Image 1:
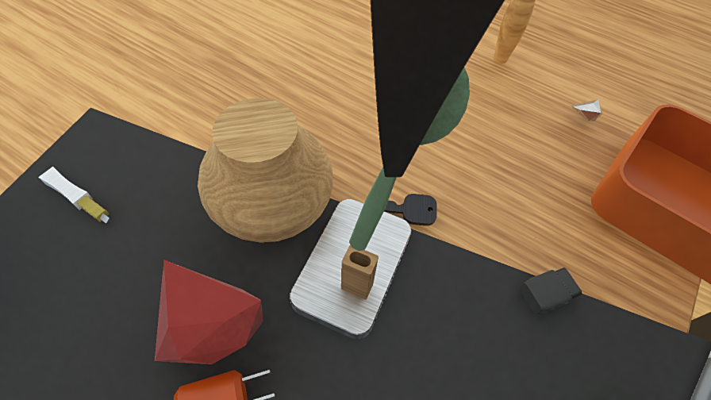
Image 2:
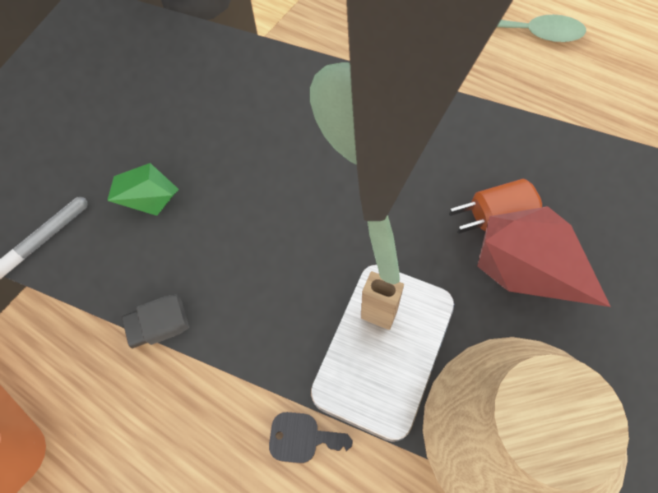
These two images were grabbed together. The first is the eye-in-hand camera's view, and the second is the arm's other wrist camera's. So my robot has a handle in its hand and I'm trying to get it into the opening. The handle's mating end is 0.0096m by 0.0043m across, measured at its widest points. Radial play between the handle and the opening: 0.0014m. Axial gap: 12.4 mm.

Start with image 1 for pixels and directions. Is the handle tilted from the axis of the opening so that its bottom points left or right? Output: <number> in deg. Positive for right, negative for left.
-8
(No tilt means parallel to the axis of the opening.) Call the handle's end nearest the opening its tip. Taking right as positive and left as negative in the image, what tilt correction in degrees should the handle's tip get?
8°
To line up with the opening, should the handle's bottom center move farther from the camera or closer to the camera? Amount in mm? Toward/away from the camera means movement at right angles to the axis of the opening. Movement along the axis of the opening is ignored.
closer, 0.9 mm
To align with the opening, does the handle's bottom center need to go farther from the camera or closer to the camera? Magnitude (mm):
closer, 0.9 mm
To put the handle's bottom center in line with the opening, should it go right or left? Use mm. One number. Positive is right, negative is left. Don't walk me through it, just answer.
2.8
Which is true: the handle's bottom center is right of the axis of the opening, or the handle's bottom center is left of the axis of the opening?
left
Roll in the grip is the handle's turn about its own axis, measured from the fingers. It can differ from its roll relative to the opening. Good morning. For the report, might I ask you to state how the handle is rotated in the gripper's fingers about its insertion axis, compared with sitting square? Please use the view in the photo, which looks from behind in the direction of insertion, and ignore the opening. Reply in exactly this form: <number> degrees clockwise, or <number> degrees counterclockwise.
25 degrees clockwise
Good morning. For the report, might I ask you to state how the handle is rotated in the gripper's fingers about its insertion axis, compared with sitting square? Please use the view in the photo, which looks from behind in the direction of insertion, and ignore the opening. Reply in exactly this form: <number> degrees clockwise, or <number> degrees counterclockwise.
25 degrees clockwise
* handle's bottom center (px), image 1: (356, 247)
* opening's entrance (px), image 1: (360, 259)
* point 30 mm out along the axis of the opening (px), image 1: (363, 233)
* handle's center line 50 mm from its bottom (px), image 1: (377, 199)
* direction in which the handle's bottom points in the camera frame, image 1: [-0.18, 0.51, 0.84]
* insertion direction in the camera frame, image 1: [-0.04, 0.53, 0.85]
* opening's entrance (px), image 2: (383, 288)
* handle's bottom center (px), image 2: (390, 280)
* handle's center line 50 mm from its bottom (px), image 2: (380, 229)
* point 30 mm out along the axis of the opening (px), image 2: (387, 263)
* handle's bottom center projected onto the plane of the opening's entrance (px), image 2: (388, 290)
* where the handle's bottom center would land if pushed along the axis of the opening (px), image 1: (355, 257)
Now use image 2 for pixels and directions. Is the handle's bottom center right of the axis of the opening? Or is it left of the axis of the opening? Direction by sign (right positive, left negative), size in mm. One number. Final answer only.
2.8
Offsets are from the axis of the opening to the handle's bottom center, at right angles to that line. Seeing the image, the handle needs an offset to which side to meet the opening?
The left
